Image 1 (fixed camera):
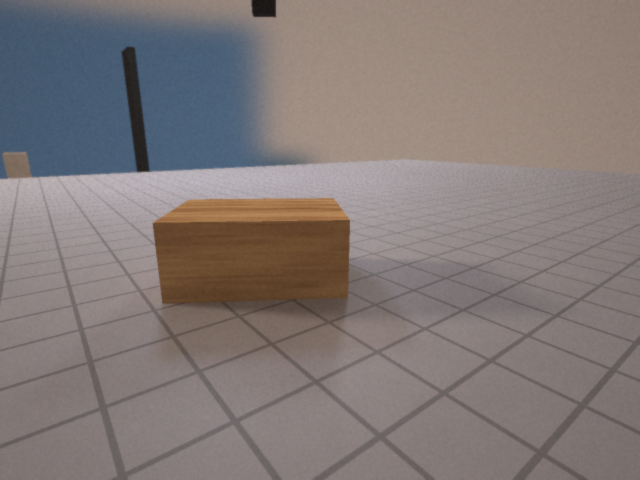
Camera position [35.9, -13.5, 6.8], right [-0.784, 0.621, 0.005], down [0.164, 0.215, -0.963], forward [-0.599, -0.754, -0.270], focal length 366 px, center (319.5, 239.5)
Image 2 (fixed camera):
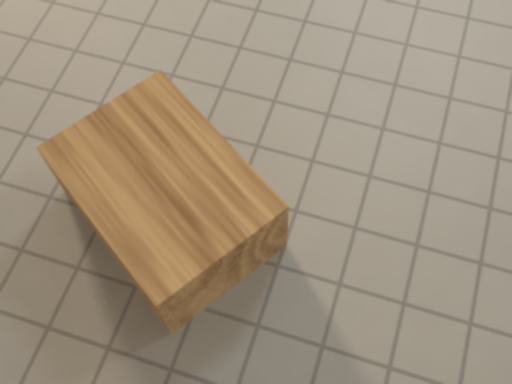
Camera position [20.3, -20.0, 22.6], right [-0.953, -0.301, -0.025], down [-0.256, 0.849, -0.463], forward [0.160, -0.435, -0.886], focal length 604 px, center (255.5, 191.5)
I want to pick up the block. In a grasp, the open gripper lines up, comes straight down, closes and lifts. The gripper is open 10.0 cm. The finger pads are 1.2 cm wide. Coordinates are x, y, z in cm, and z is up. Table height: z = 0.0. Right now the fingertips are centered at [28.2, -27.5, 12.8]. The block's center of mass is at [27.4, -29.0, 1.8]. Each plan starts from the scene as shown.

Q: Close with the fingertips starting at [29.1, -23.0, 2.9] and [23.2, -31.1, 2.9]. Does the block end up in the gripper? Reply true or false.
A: true

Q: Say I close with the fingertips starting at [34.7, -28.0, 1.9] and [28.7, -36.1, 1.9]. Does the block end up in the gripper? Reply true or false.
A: false

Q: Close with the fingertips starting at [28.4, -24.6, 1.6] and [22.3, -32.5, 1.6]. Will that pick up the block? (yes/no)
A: yes

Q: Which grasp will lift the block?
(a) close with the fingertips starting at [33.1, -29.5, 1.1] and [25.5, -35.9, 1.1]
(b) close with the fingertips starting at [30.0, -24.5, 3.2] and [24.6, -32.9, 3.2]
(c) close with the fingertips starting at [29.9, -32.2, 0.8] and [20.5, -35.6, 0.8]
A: (b)

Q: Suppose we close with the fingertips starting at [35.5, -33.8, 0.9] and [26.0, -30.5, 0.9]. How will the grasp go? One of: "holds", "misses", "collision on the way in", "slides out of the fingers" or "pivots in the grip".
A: collision on the way in

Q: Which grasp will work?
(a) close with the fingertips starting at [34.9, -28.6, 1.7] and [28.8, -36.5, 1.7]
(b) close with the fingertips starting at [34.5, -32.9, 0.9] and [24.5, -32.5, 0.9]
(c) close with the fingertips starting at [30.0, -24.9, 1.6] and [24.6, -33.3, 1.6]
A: (c)

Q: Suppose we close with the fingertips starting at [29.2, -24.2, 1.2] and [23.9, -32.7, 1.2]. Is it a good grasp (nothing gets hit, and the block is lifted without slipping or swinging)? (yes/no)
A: yes

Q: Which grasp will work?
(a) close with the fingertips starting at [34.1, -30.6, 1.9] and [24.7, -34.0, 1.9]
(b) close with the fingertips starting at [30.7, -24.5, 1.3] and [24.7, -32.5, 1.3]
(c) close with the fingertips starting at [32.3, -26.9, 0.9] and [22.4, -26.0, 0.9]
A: (b)
